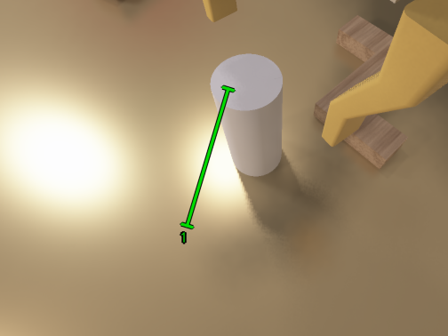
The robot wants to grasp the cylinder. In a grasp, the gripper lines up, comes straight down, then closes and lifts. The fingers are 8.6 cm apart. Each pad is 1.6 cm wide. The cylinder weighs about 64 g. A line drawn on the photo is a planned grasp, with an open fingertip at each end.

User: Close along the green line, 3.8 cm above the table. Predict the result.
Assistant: A finger catches its edge, and pushes it aside.
